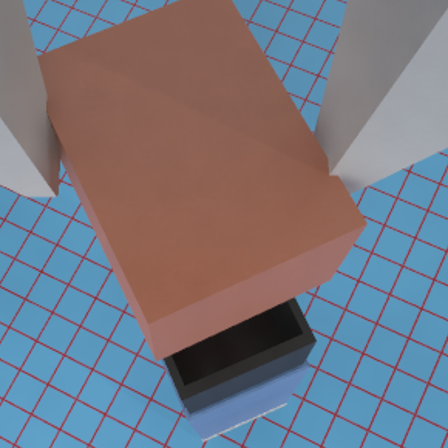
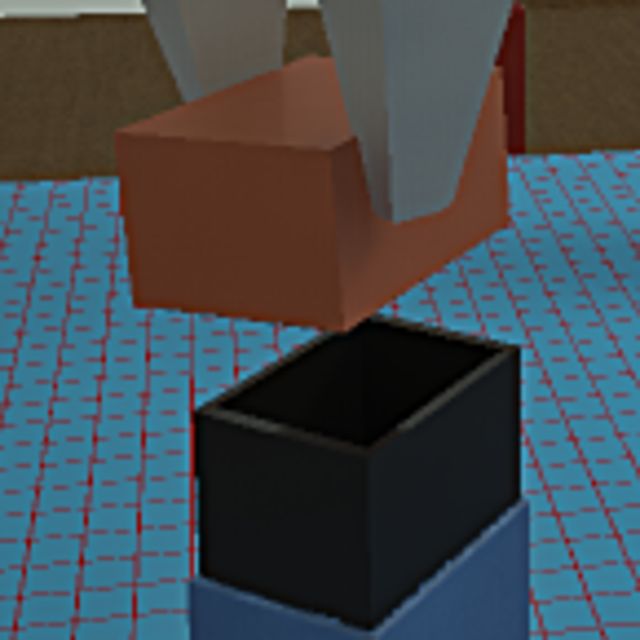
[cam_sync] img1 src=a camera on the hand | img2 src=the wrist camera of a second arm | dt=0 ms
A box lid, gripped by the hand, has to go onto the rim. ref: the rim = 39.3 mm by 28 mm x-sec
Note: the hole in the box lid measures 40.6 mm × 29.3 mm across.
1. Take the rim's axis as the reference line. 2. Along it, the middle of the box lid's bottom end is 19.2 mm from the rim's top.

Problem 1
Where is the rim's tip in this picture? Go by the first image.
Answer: (207, 280)
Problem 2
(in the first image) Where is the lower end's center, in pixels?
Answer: (187, 211)
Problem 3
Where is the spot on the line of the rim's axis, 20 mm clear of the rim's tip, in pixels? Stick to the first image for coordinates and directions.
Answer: (202, 244)
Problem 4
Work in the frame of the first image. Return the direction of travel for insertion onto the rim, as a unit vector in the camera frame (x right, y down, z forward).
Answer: [0.07, 0.26, 0.96]
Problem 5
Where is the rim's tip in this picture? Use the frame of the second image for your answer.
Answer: (364, 377)
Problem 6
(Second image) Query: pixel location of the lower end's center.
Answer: (332, 263)
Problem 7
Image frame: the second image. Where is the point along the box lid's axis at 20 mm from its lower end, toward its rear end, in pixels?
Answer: (319, 118)
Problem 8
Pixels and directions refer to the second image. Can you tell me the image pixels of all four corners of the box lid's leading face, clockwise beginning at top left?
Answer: (132, 306), (321, 206), (511, 224), (344, 334)
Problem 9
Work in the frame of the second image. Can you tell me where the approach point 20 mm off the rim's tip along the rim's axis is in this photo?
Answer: (362, 242)
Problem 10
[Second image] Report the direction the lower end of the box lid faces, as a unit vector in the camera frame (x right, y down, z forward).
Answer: [0.05, 0.98, 0.21]
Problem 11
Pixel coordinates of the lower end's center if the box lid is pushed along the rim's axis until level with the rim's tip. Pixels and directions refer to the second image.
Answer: (334, 395)
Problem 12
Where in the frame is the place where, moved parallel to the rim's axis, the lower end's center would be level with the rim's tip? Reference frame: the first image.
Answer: (194, 250)
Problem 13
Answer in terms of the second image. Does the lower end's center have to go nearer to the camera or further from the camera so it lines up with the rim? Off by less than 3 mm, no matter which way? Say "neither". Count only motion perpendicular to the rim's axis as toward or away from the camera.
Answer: further
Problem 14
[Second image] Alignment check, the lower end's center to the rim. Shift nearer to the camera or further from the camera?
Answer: further
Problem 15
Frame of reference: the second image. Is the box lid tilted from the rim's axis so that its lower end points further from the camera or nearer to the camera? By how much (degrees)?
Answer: nearer, 3 deg
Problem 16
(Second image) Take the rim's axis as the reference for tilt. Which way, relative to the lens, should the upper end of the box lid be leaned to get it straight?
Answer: Toward the lens
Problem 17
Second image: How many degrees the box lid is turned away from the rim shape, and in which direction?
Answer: 2° counterclockwise
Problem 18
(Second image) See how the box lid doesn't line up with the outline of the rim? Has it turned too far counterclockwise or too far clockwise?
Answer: counterclockwise
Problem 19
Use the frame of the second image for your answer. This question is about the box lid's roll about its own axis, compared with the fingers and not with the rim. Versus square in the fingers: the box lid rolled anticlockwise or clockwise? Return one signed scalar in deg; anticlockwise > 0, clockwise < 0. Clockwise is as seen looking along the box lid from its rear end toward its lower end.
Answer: +26
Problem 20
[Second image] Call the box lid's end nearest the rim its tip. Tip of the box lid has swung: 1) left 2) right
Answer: 2
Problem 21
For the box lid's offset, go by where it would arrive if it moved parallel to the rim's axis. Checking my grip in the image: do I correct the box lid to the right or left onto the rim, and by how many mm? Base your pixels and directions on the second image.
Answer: Right, 4.1 mm
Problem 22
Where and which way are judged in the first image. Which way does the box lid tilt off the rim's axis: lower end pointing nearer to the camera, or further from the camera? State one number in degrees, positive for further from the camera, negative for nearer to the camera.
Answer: -1
